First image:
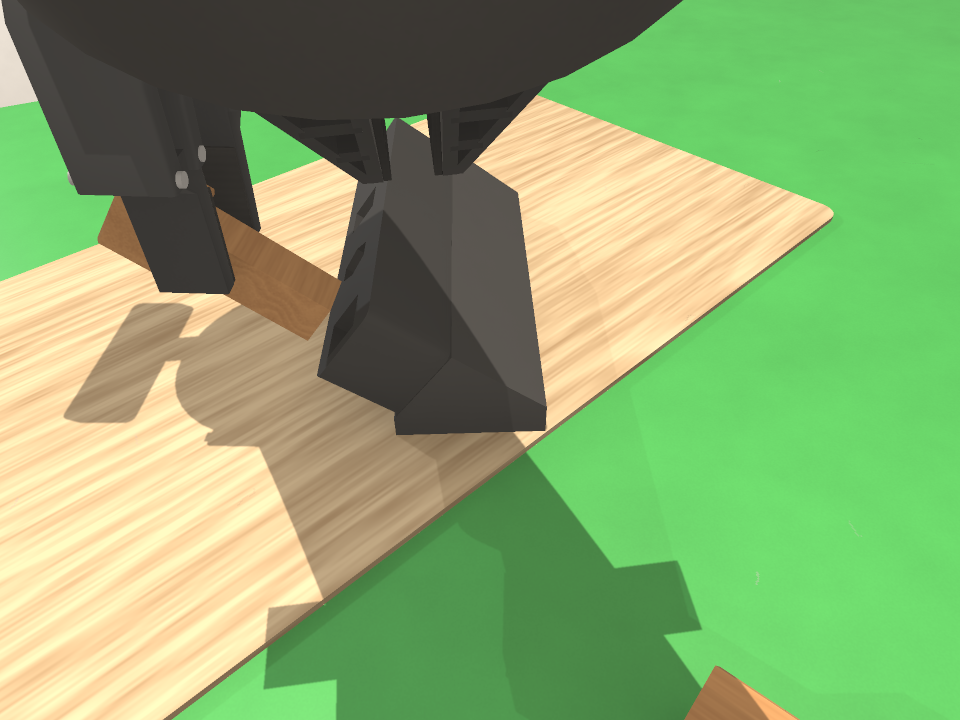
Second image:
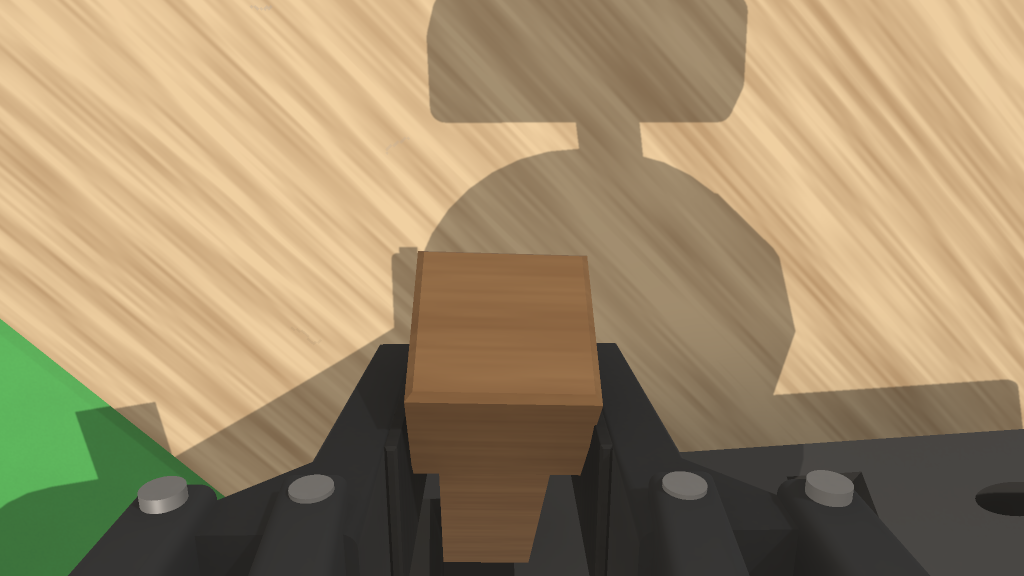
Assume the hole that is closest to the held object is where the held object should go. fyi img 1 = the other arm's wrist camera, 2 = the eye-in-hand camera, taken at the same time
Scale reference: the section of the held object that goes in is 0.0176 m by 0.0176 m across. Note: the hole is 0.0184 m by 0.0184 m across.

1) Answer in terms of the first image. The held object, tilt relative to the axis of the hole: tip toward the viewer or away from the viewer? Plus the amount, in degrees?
4 degrees toward

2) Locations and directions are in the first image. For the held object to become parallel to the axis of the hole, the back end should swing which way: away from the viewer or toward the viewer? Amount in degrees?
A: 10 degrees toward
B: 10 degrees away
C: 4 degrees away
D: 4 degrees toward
D

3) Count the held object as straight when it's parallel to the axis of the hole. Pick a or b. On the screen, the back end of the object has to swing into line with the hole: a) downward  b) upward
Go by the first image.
a

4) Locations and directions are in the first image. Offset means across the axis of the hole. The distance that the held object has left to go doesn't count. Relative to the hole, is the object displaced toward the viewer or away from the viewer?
Away from the viewer

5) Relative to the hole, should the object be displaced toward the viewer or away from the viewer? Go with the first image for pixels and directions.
Toward the viewer
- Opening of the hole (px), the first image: (342, 325)
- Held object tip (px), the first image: (324, 310)
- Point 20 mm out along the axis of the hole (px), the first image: (292, 300)
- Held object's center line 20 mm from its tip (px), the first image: (274, 282)
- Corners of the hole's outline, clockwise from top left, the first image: (358, 293), (352, 325), (327, 358), (333, 325)
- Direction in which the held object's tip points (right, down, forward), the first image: [0.81, 0.48, 0.34]
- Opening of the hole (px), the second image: (471, 536)
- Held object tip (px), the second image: (486, 520)
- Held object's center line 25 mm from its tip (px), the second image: (490, 471)
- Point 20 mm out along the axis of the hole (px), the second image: (463, 503)
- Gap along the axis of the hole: 8 mm
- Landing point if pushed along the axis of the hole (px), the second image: (488, 532)
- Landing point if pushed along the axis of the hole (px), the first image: (343, 320)

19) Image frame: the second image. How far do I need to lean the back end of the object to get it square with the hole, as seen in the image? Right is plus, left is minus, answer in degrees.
-5°

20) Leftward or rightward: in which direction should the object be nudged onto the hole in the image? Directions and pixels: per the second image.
Leftward

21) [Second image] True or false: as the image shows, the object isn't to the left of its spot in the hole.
True
